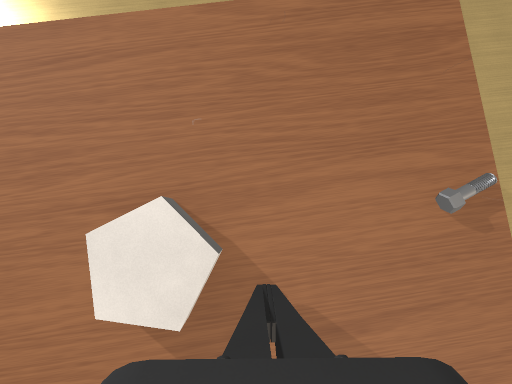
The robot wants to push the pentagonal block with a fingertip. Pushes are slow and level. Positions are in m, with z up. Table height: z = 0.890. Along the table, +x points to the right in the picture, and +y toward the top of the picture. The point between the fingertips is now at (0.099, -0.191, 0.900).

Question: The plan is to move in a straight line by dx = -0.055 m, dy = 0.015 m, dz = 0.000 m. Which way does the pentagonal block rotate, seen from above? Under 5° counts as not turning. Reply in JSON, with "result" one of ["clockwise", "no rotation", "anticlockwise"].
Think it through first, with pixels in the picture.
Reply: The push goes from (266, 292) to (167, 265).
In the picture, it goes mostly left.
The center of mass is at (155, 262).
The push's line passes through the center of mass.
Pushing left, through the center of mass, slides it with almost no turn.
Answer: {"result": "no rotation"}

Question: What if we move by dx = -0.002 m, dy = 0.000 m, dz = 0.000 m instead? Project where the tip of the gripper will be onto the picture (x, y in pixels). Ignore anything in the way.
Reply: (262, 292)
